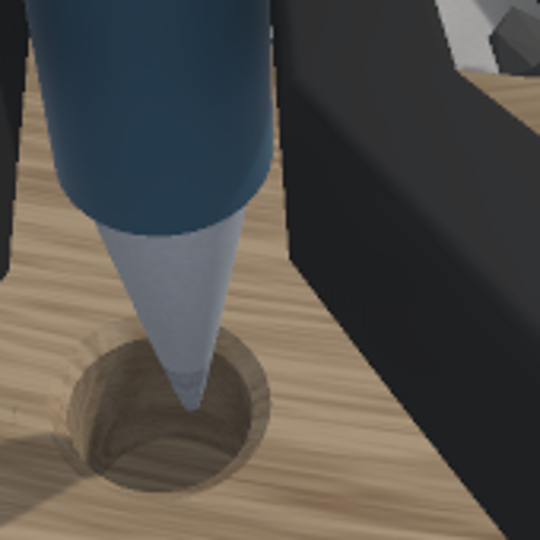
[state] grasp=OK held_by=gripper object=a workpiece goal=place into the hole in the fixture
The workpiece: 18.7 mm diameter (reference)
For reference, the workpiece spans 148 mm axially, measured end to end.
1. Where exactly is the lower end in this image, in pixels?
(191, 403)

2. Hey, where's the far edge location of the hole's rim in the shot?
(149, 328)

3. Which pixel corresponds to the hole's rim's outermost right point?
(250, 391)

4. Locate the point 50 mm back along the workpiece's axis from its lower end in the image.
(156, 90)

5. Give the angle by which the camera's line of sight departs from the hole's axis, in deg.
30.9°

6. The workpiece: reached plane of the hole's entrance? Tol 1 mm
Yes

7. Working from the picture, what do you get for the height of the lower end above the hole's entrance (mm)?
0.2 mm

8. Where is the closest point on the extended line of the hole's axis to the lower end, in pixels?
(158, 402)
